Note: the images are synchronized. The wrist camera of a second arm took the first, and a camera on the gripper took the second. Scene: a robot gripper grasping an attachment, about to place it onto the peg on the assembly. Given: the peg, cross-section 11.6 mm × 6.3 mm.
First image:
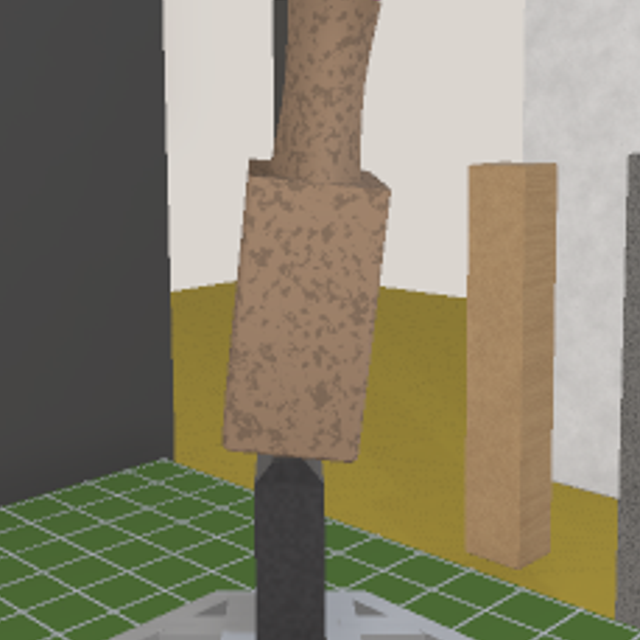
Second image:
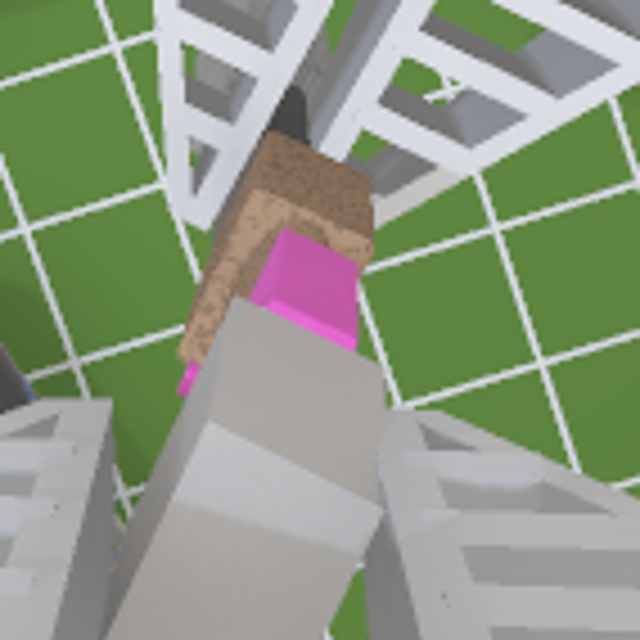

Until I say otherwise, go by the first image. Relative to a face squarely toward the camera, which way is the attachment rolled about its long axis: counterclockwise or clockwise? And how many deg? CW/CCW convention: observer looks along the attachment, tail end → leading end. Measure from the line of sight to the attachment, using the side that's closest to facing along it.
Counterclockwise, 4 degrees
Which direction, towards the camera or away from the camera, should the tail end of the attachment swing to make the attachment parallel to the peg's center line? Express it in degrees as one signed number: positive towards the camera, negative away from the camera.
-5
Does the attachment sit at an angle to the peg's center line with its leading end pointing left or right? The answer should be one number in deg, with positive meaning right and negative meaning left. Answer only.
-7
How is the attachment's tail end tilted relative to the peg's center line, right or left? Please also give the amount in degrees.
Right, 7 degrees
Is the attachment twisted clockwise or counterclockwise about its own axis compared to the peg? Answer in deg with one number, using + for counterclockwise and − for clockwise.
2
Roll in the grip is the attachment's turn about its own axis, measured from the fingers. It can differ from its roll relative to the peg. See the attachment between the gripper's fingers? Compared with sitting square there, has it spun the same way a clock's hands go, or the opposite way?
It has spun the same way as a clock's hands, by 24°.
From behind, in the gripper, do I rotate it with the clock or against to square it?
against
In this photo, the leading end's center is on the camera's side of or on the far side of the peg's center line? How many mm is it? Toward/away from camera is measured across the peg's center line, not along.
Camera's side, 4.5 mm
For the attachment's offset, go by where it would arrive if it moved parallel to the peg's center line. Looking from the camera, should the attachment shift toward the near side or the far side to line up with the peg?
Far side
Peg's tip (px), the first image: (288, 449)
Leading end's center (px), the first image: (286, 424)
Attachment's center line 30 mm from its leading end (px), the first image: (324, 87)
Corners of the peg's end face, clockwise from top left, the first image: (272, 438), (304, 438), (306, 462), (271, 462)
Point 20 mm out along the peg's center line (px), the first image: (286, 237)
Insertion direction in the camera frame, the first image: [0.01, 1.00, 0.08]
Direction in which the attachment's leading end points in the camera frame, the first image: [-0.10, 0.98, 0.16]
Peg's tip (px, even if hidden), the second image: (263, 250)
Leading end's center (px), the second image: (286, 228)
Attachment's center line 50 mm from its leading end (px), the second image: (255, 427)
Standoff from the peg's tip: 3.5 mm
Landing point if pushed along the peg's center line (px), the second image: (285, 213)
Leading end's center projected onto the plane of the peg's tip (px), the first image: (286, 463)
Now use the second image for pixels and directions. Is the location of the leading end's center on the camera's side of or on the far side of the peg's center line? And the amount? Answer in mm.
Camera's side, 3.8 mm
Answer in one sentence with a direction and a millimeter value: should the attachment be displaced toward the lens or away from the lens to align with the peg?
It should be displaced 3.8 mm away from the lens.
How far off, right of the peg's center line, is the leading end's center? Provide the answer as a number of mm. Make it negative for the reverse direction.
2.3
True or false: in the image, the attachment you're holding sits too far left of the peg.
False
